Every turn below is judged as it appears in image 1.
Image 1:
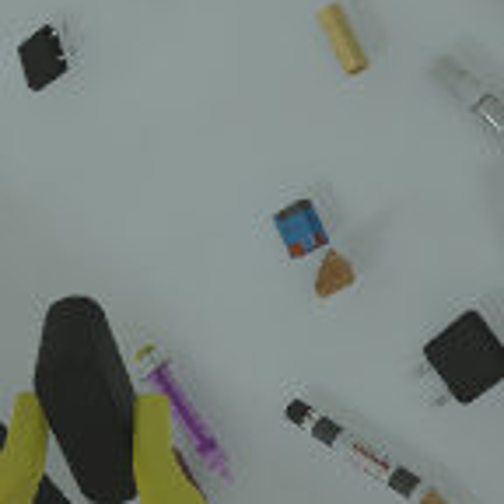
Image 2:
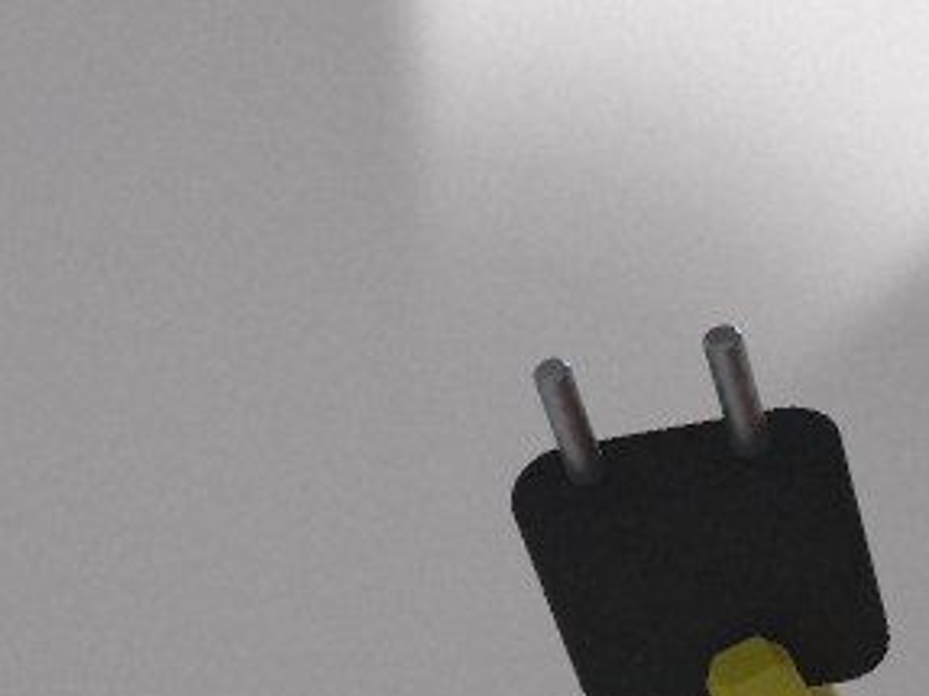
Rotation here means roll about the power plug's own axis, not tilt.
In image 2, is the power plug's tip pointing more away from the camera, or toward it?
toward
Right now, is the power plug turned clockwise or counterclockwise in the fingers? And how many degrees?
counterclockwise, 18°
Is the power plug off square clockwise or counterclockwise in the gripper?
counterclockwise
